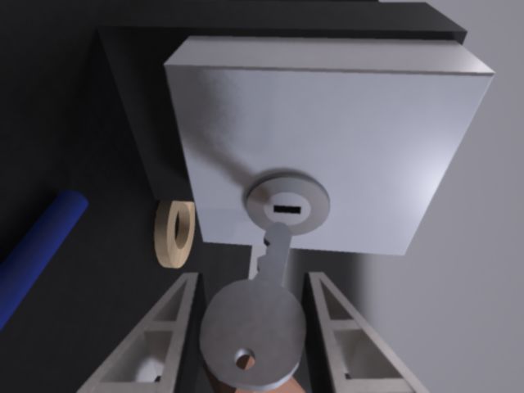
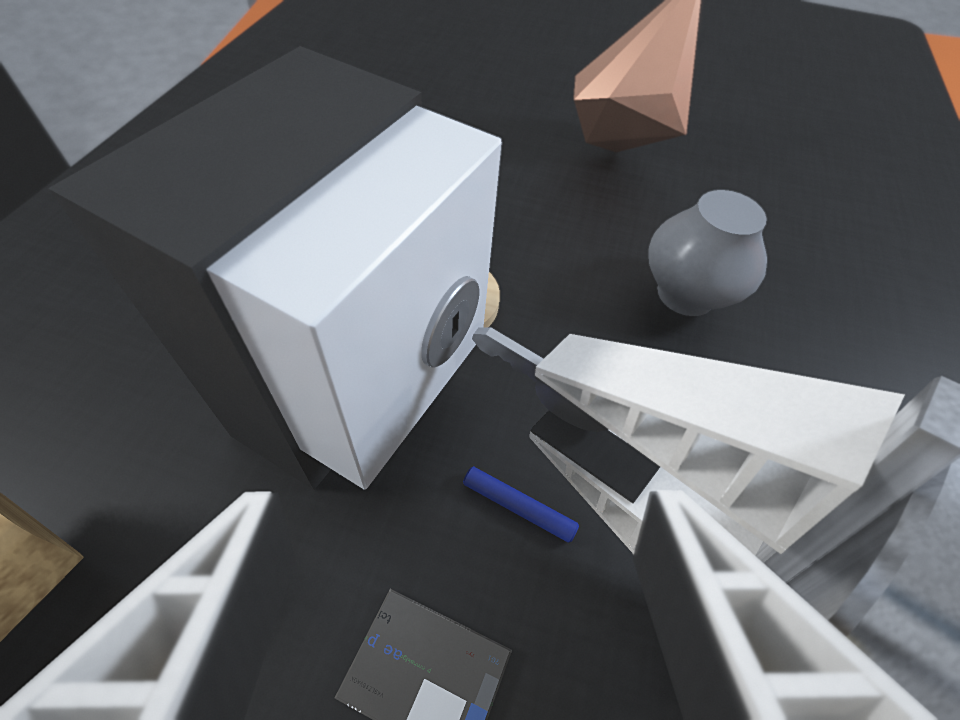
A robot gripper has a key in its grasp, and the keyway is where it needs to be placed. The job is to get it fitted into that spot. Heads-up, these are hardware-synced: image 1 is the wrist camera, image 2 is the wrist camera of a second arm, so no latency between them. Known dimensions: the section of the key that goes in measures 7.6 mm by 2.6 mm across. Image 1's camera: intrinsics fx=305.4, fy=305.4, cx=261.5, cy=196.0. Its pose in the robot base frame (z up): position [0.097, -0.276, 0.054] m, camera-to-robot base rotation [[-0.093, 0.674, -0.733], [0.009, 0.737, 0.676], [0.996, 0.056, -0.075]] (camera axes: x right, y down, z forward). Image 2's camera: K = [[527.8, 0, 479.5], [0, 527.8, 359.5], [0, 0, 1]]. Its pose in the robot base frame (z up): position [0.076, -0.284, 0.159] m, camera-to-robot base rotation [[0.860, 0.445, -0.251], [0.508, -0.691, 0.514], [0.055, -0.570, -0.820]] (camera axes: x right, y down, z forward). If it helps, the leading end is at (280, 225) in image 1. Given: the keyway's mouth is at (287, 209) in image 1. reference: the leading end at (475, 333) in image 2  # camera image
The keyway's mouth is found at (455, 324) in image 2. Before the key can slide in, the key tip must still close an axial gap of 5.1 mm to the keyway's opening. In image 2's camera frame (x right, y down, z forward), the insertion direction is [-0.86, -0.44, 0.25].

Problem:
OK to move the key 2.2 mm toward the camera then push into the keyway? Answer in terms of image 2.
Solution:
No. Swing the key's back end 4° up in the image and 7° toward the camera, pivoting on its leading end. Then make that move, and push it straight in.
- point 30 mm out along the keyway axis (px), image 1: (282, 305)
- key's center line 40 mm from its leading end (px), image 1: (240, 378)
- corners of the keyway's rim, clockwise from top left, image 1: (273, 204), (301, 206), (300, 213), (273, 212)
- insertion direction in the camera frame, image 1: [0.09, -0.67, 0.73]
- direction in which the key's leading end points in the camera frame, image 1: [0.23, -0.67, 0.71]
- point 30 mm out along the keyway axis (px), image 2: (561, 378)
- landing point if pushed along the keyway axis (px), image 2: (458, 324)
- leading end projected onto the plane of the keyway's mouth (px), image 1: (281, 212)
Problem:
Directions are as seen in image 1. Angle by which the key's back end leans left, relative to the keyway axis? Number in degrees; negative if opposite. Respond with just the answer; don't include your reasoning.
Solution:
8
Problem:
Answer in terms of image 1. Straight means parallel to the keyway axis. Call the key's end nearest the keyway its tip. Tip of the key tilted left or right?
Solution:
Right
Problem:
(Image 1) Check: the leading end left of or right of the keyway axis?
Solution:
left
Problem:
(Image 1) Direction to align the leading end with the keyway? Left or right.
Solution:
right
